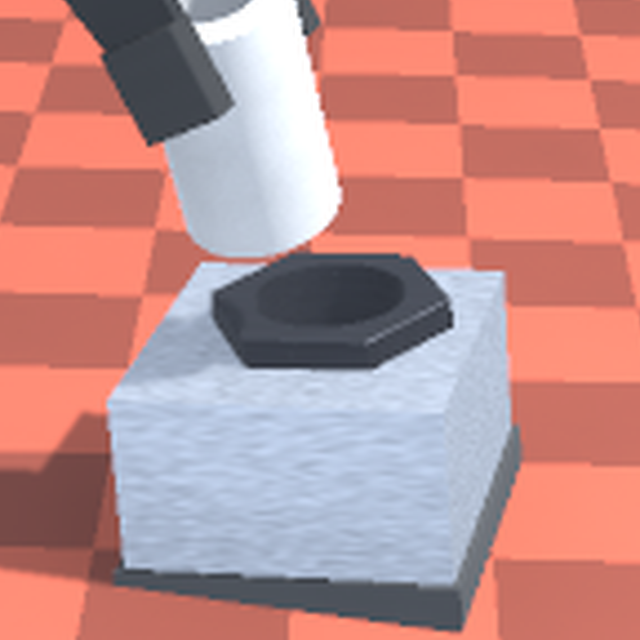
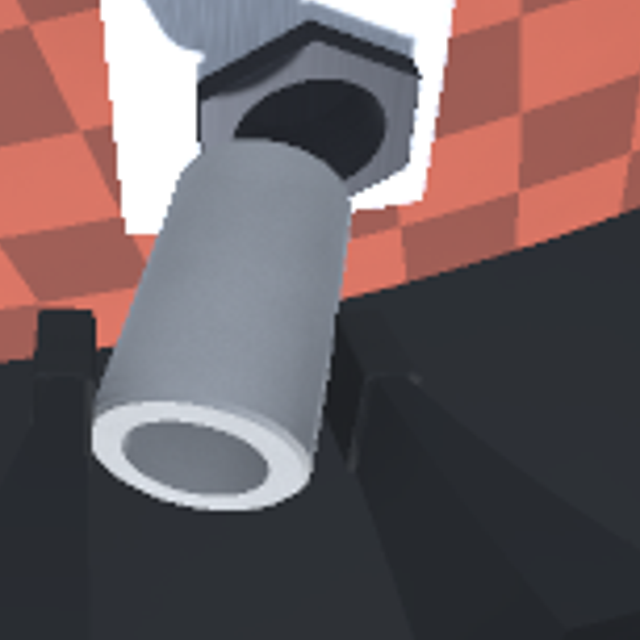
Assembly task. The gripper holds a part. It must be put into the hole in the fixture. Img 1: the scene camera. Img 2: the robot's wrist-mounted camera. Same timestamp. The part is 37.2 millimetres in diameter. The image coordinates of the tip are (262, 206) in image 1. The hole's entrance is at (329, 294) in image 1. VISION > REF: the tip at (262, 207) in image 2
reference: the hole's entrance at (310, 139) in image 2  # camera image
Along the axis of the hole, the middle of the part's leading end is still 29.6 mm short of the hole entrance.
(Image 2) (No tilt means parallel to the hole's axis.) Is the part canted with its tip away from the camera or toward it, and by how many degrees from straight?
Tip away from the camera, 7°
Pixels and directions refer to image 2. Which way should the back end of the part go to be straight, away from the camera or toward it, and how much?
Away from the camera, 7 degrees.
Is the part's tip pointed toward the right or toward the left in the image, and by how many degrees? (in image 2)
Toward the right, 17°
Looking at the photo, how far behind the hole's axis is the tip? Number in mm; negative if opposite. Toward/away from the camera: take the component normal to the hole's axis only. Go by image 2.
-13
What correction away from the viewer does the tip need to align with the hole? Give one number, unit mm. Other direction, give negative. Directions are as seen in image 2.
13
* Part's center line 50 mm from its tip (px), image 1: (218, 36)
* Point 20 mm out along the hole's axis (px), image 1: (324, 219)
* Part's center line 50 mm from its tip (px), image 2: (210, 403)
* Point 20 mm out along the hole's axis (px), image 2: (326, 198)
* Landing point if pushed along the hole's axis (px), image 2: (243, 114)
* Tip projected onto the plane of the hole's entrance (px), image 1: (272, 321)
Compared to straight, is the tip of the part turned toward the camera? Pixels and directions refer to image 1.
No
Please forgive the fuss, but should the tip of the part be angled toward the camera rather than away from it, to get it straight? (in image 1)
Yes
